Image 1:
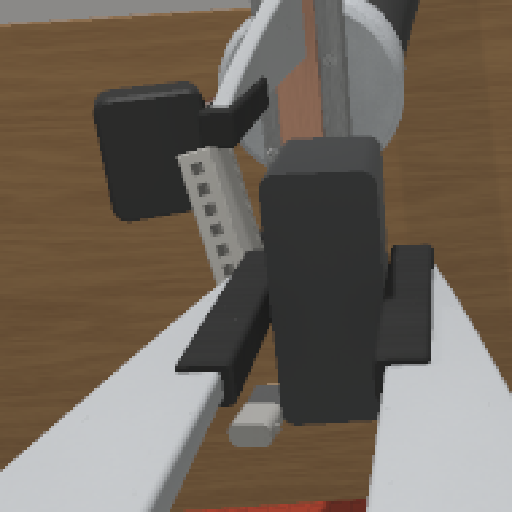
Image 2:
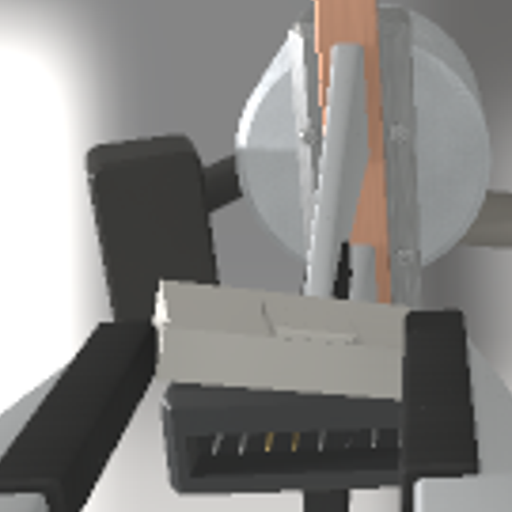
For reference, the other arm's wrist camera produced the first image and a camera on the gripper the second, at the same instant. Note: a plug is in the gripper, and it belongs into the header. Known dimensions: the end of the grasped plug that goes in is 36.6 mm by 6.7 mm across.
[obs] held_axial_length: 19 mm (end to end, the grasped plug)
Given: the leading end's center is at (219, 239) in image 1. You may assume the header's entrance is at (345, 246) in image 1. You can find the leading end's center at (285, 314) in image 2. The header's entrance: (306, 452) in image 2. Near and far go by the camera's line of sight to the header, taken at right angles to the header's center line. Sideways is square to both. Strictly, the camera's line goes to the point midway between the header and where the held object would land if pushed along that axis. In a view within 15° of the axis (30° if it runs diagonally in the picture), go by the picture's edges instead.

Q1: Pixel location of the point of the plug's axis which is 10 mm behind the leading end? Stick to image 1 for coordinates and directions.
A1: (232, 235)
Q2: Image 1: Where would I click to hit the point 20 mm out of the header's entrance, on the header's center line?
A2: (352, 213)
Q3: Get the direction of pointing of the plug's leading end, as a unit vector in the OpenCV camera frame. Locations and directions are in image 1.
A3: [0.04, 0.02, -1.00]
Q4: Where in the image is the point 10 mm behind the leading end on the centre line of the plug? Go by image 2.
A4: (297, 340)
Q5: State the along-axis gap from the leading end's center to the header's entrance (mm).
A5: 5
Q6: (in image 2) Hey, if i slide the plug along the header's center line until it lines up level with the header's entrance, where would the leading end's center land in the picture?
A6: (289, 302)
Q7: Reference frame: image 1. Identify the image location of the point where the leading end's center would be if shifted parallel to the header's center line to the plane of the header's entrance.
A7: (213, 249)
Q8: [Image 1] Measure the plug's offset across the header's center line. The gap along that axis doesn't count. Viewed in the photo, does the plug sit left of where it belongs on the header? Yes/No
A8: Yes
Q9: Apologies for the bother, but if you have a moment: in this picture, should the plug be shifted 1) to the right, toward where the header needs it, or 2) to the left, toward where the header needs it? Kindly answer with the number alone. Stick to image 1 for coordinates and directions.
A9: 1
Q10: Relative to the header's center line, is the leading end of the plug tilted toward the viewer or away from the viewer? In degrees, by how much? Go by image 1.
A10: 14° toward
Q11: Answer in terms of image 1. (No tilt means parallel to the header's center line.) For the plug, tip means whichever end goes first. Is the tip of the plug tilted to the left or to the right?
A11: The tip is tilted to the left.
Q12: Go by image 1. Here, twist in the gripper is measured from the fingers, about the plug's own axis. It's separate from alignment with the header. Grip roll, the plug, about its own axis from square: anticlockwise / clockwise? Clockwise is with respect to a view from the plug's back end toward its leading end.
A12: clockwise
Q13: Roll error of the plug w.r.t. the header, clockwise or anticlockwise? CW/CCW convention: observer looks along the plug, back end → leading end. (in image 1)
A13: clockwise
